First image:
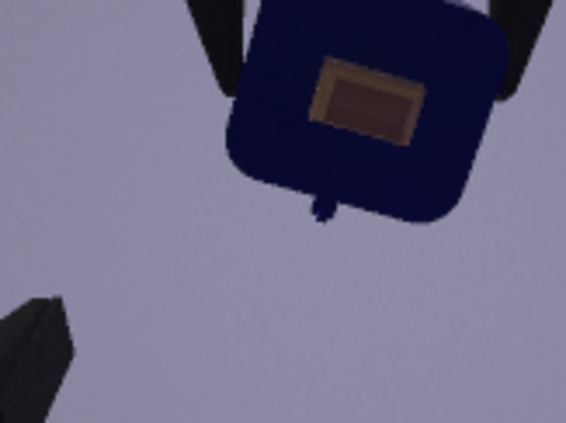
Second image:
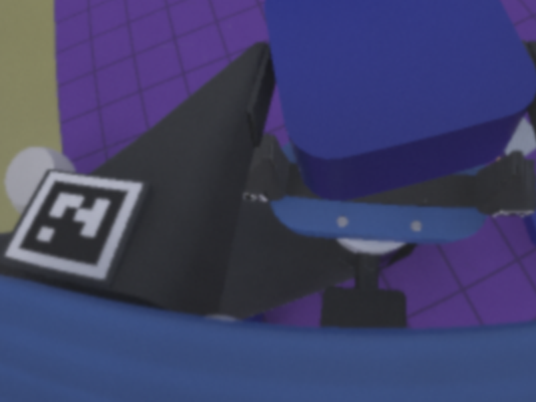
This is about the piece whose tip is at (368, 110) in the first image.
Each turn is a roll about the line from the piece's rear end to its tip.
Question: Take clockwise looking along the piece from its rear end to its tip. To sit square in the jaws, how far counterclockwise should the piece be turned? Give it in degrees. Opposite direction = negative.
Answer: -15

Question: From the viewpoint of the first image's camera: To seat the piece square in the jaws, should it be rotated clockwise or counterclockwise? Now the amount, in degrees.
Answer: counterclockwise, 15°

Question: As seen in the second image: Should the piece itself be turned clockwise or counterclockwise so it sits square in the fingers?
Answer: clockwise
